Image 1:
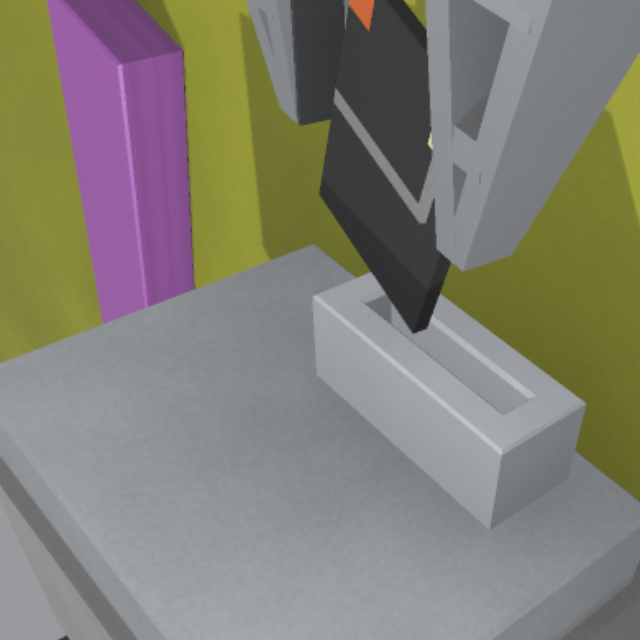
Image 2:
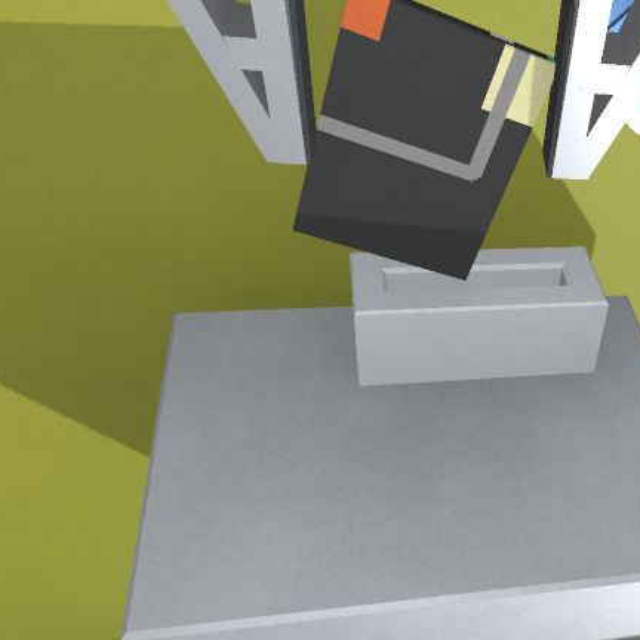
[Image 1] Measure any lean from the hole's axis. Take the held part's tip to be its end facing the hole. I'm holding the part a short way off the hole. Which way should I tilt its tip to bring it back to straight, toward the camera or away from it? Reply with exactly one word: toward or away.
toward
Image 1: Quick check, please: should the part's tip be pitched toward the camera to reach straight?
Yes
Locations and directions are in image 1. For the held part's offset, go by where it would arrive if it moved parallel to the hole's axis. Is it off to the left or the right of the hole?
left
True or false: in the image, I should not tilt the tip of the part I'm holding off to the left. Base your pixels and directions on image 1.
True
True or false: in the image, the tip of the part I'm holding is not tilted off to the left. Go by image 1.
False
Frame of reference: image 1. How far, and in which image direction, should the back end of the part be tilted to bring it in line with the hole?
10° to the left
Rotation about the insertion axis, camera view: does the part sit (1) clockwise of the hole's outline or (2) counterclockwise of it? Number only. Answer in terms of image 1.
1
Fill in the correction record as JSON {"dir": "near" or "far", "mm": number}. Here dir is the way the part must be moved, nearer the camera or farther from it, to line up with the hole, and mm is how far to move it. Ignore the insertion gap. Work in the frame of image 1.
{"dir": "near", "mm": 9.8}
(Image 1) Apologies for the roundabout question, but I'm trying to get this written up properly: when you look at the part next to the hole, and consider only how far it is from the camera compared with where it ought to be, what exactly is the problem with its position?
It's too far from the camera
